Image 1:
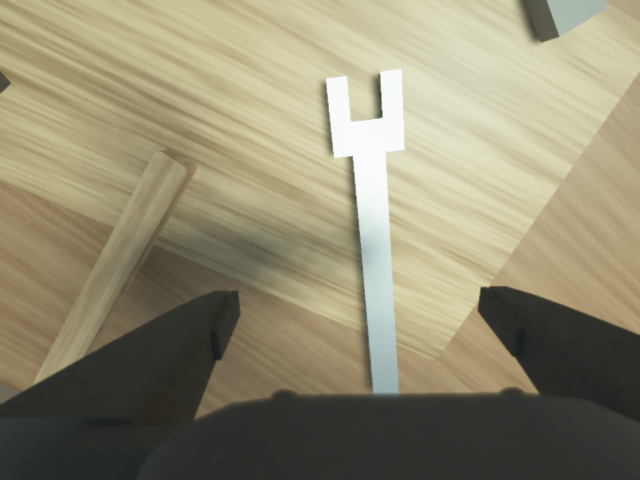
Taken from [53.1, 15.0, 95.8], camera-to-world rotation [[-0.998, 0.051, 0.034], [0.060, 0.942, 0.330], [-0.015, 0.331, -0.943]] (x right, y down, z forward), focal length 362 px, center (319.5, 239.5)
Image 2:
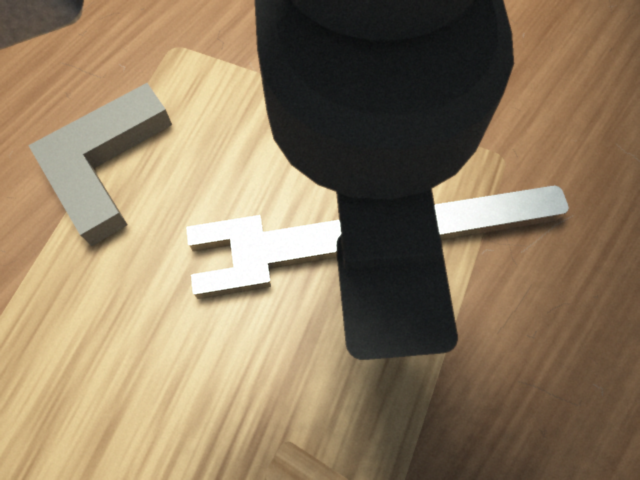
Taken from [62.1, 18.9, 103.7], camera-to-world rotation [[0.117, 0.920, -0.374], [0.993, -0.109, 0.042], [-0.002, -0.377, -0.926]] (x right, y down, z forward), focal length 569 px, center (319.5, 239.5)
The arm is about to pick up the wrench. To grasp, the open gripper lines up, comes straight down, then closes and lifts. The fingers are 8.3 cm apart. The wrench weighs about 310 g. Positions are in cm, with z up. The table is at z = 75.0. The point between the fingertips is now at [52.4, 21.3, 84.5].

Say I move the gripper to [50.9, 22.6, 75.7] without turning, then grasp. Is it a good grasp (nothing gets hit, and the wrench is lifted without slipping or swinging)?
Yes.

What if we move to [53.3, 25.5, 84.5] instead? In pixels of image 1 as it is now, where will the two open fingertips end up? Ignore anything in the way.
[230, 399] and [444, 398]

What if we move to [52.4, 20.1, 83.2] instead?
[243, 257] and [466, 253]

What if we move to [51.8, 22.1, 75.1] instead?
[285, 236] and [423, 233]
